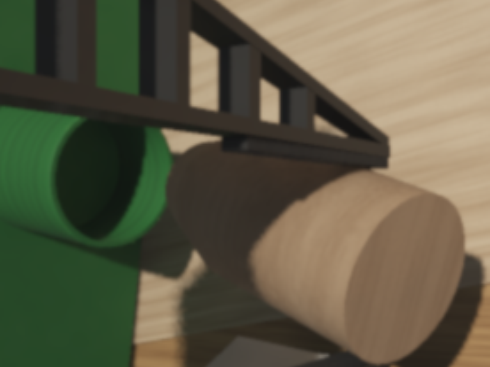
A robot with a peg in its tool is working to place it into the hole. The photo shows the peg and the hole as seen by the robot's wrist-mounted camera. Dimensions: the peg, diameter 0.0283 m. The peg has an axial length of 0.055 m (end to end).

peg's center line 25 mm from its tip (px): [285, 221]
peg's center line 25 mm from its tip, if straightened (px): [304, 200]
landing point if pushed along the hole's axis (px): [110, 168]
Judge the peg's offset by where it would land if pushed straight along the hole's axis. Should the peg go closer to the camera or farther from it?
Farther
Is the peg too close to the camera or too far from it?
Too close
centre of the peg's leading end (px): [205, 184]
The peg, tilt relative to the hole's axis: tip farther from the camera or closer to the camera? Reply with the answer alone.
farther
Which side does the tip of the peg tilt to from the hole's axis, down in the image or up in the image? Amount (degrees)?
10° up
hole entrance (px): [117, 177]
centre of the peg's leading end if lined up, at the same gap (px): [212, 193]
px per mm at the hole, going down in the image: 4.5
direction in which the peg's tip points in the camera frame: [-0.76, -0.30, 0.58]
